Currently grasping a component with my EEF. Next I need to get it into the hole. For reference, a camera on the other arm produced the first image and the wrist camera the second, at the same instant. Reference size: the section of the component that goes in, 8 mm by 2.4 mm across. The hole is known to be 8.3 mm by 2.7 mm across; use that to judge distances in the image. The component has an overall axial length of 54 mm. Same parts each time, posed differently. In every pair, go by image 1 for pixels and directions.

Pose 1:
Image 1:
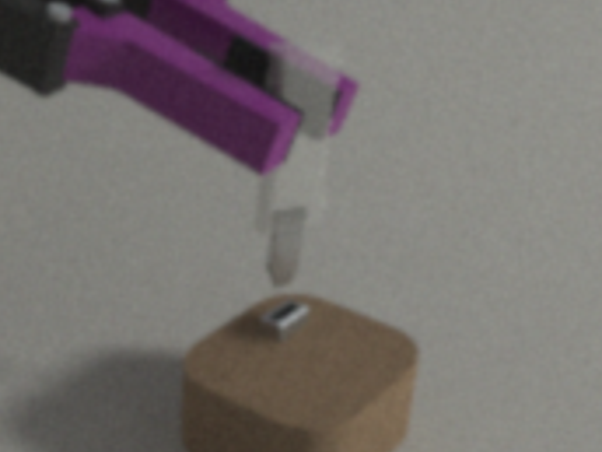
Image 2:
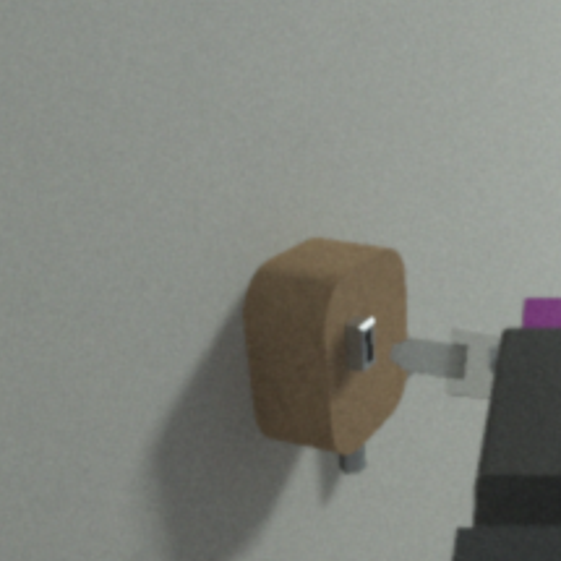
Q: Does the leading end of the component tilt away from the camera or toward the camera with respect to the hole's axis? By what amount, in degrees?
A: toward, 2 deg
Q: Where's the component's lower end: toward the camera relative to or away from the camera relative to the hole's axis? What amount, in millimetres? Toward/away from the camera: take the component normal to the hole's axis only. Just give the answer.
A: away, 0.7 mm
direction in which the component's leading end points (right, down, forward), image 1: [-0.03, 0.88, 0.47]

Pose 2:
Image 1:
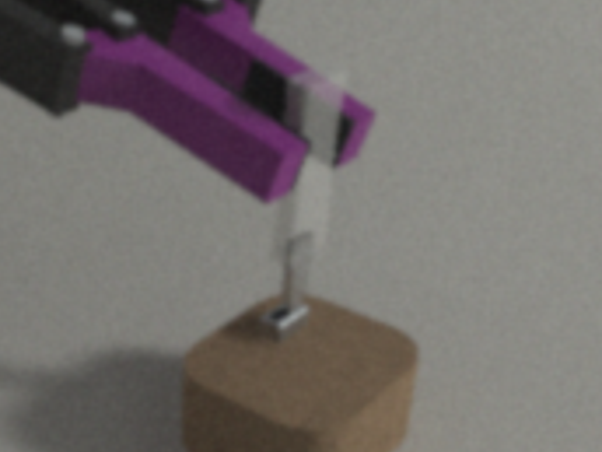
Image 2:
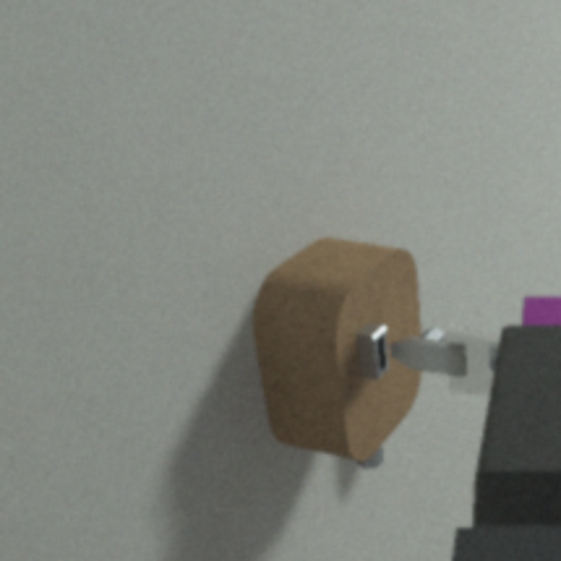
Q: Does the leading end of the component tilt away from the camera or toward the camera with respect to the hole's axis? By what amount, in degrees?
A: toward, 1 deg
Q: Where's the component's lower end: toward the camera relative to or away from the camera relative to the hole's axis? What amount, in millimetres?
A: toward, 1.1 mm
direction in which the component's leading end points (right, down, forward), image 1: [-0.02, 0.87, 0.49]

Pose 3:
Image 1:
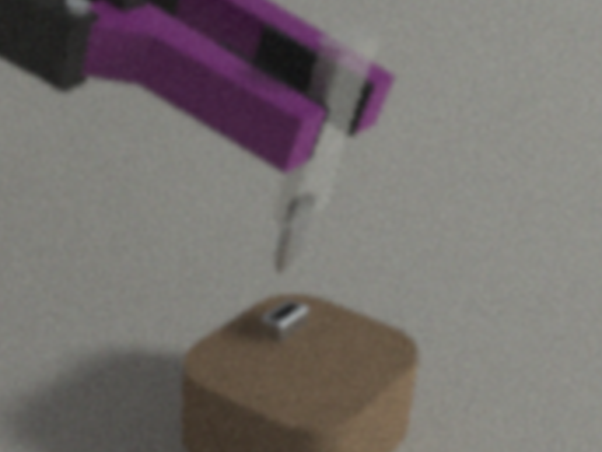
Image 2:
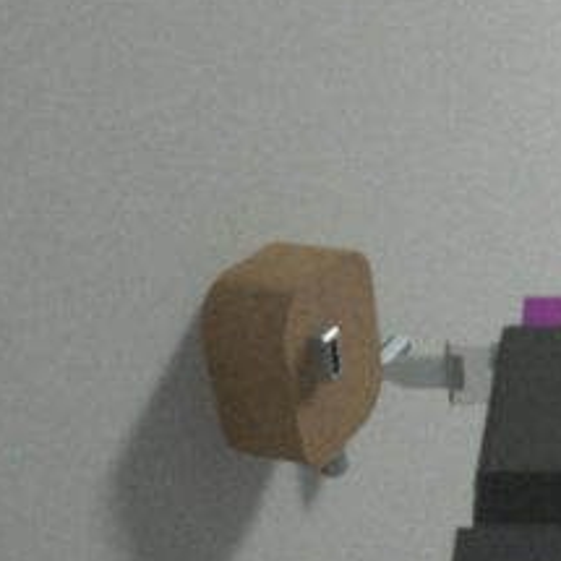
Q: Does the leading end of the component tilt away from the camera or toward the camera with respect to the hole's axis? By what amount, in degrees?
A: away, 4 deg
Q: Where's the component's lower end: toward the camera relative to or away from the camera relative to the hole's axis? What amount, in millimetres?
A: toward, 1.7 mm
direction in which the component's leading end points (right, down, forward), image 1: [-0.16, 0.80, 0.58]

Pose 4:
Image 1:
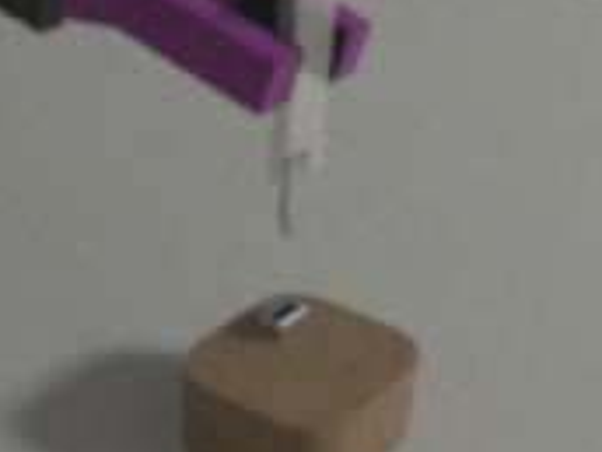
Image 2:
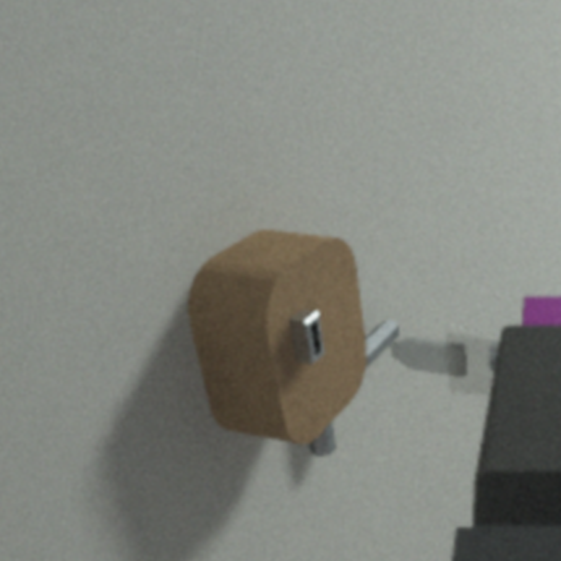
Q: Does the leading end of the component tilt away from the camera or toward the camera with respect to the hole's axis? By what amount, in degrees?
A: 0 deg
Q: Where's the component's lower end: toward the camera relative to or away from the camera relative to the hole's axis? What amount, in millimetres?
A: 0.0 mm
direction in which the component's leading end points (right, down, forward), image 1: [0.00, 0.87, 0.50]

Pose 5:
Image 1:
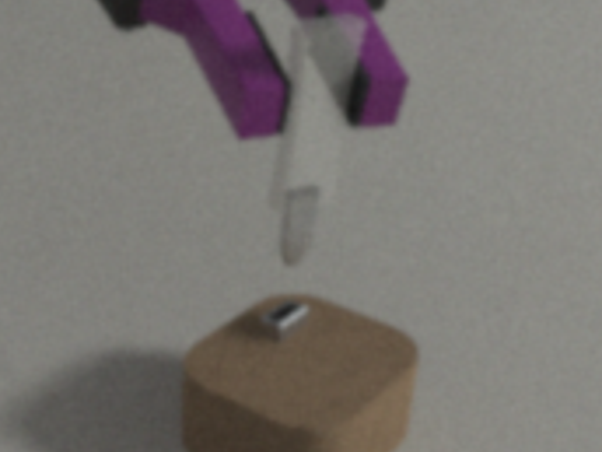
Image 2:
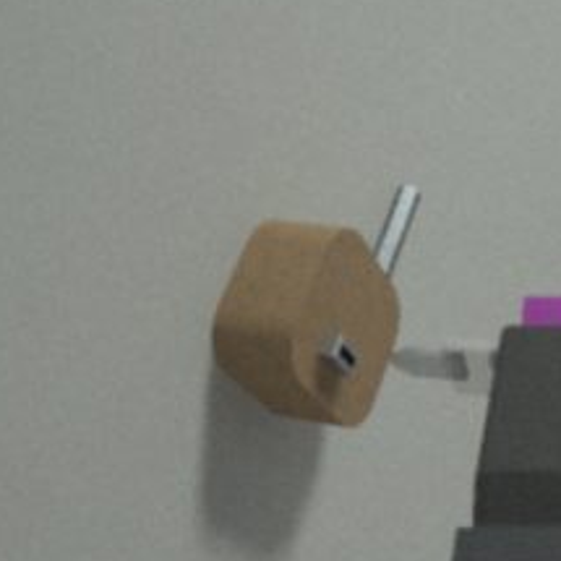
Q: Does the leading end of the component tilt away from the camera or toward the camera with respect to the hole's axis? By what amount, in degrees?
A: 0 deg
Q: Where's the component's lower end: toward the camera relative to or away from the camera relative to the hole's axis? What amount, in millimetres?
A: away, 1.0 mm
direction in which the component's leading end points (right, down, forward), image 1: [-0.06, 0.86, 0.51]

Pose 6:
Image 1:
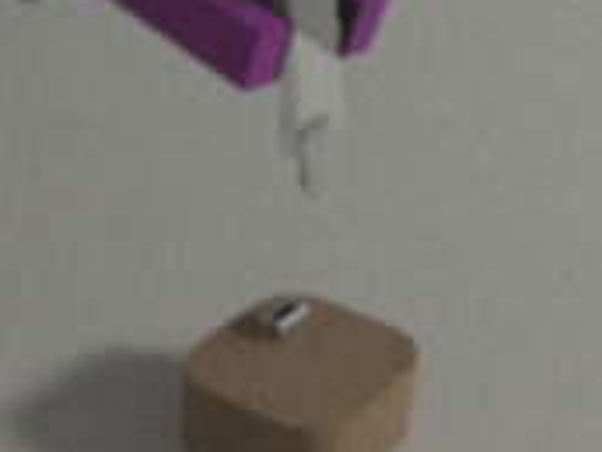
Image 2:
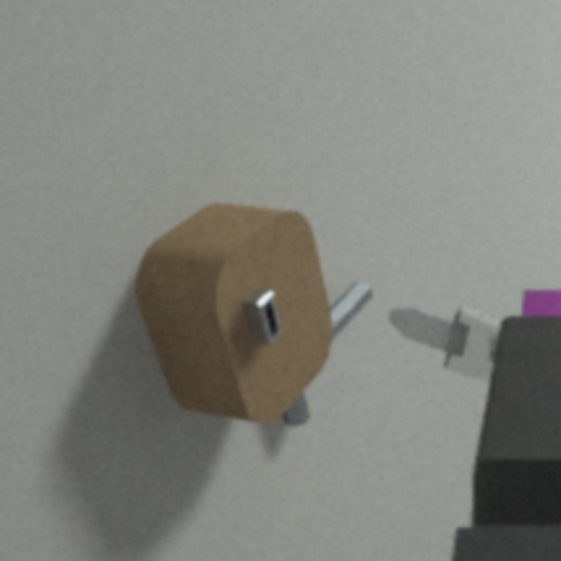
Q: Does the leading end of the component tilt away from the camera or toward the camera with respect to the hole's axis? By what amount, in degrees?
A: away, 13 deg
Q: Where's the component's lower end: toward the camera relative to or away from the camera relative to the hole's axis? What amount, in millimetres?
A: away, 1.0 mm
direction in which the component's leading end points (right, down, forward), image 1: [0.16, 0.73, 0.66]
